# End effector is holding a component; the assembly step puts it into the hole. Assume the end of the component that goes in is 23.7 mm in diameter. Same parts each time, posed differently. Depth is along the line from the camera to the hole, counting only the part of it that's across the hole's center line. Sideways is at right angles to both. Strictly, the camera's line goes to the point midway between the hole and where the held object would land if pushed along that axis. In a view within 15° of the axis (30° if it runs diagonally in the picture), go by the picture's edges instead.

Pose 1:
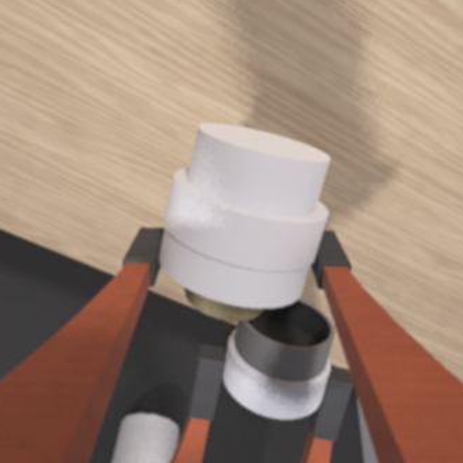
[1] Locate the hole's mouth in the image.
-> x=287, y=319
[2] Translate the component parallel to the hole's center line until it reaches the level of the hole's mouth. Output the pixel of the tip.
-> x=218, y=321

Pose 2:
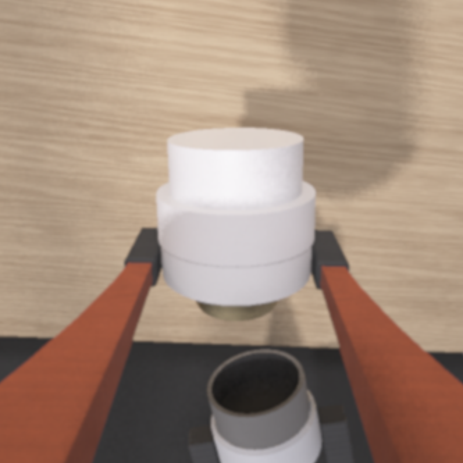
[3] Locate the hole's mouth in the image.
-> x=255, y=380
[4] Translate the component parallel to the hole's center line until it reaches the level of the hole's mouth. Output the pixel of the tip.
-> x=255, y=378

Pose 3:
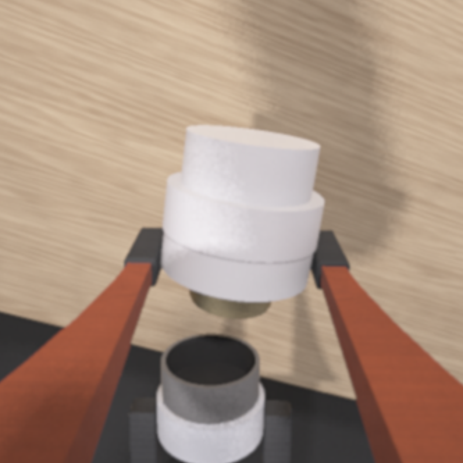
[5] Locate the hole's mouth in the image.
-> x=210, y=358
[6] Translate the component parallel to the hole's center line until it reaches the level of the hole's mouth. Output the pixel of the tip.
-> x=229, y=362

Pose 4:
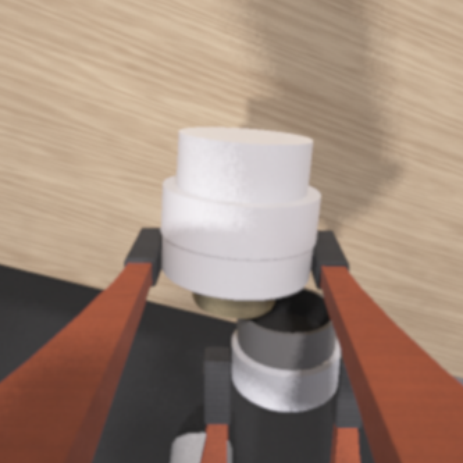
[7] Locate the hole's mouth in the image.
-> x=287, y=307
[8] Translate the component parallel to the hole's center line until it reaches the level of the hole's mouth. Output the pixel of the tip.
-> x=232, y=314

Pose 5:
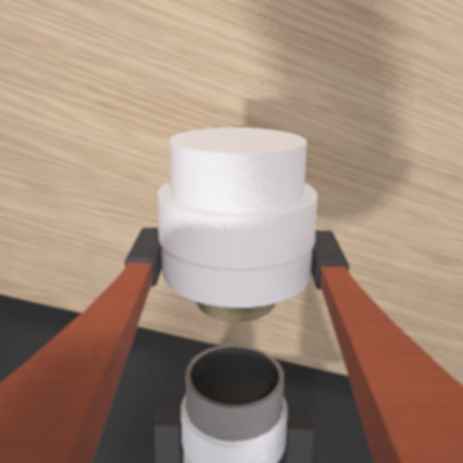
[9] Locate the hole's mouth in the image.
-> x=234, y=373
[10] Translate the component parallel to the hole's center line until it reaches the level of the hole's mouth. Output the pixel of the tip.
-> x=234, y=373

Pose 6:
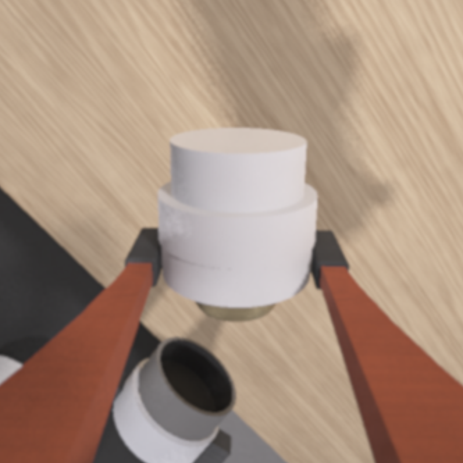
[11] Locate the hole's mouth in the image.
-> x=197, y=373
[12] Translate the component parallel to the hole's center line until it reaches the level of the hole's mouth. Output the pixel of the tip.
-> x=181, y=368

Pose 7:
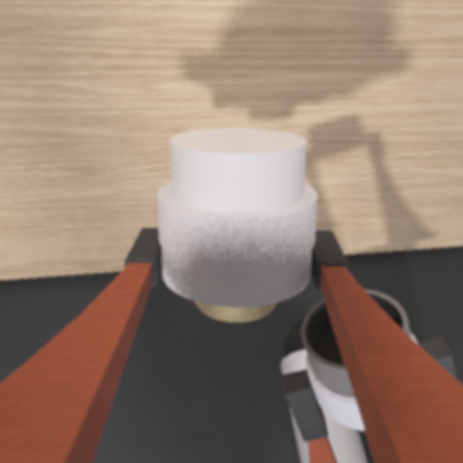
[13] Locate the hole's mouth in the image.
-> x=352, y=325
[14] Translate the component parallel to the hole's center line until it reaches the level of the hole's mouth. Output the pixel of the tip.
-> x=249, y=334

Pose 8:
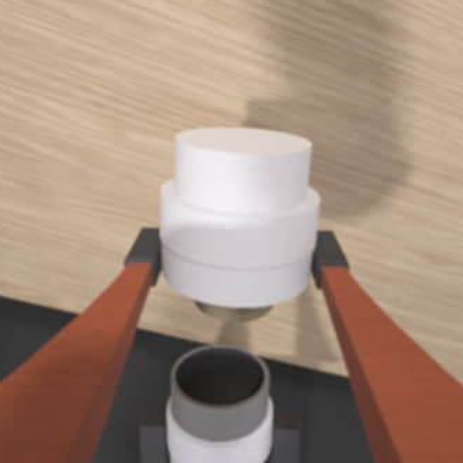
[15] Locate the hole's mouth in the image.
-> x=220, y=373
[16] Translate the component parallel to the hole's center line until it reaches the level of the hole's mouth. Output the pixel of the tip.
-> x=232, y=373
